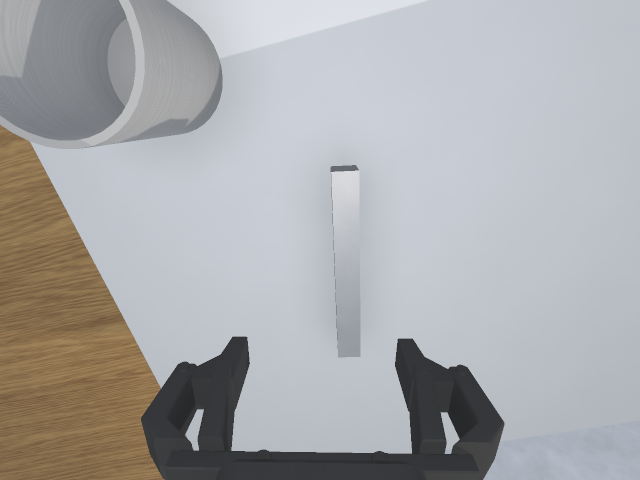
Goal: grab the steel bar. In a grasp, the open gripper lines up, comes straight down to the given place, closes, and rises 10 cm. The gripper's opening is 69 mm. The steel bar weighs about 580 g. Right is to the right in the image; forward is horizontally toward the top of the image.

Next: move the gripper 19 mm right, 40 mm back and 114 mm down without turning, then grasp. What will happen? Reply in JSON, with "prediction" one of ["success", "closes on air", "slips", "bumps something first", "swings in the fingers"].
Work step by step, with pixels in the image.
Open fingertips: (304, 297) and (387, 298)
Their height above the table: 9 mm
Way in: clear.
The fingers overlap it by 16 mm from their tips.
Width at the pads: 19 mm
Once gripped, the pads press on it head-on.
Weight: about 580 g
Center of mass: (346, 267), 30 mm horizontally from the middle of where it's gripped
The pads can hold that.
Answer: {"prediction": "success"}

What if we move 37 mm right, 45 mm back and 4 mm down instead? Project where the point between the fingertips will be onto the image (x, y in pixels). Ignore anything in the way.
(392, 416)

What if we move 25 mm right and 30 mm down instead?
(367, 314)
